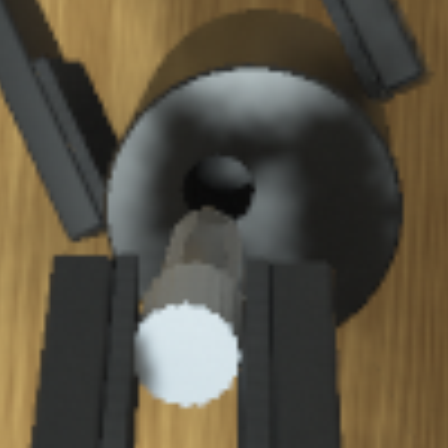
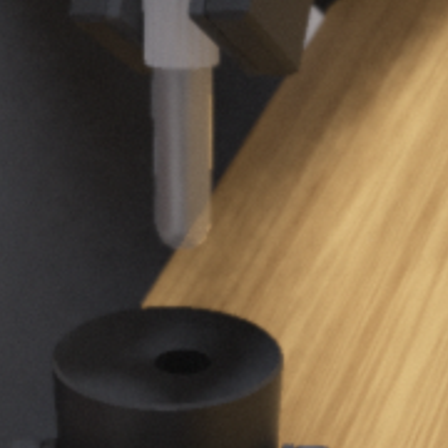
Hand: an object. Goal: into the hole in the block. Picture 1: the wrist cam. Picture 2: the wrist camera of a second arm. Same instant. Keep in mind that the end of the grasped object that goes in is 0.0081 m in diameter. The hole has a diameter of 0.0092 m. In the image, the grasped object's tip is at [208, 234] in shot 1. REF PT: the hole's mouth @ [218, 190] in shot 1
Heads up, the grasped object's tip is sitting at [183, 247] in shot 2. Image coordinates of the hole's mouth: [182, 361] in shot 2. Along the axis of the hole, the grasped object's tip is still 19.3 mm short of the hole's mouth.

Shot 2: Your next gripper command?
It's lined up and straight, so guide it straight in.
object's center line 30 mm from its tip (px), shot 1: [191, 322]
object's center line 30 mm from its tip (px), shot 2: [181, 34]
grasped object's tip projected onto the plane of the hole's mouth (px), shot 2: [183, 361]
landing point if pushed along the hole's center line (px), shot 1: [217, 191]
